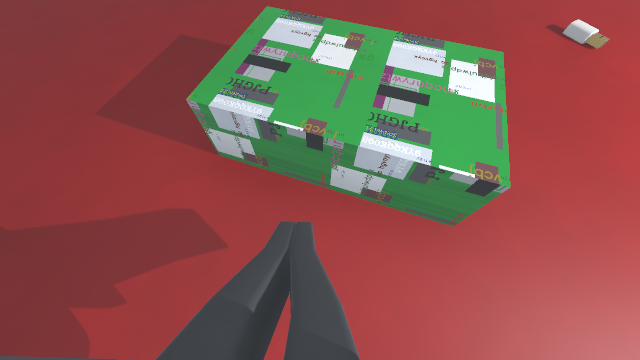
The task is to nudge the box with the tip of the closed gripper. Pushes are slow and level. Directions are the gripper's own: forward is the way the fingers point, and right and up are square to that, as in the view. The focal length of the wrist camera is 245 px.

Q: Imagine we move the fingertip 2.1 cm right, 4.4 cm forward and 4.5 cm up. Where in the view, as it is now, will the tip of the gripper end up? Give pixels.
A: [341, 130]

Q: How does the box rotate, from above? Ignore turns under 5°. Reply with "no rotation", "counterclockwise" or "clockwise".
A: no rotation

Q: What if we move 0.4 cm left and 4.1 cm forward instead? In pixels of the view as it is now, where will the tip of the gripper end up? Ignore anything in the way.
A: [296, 207]
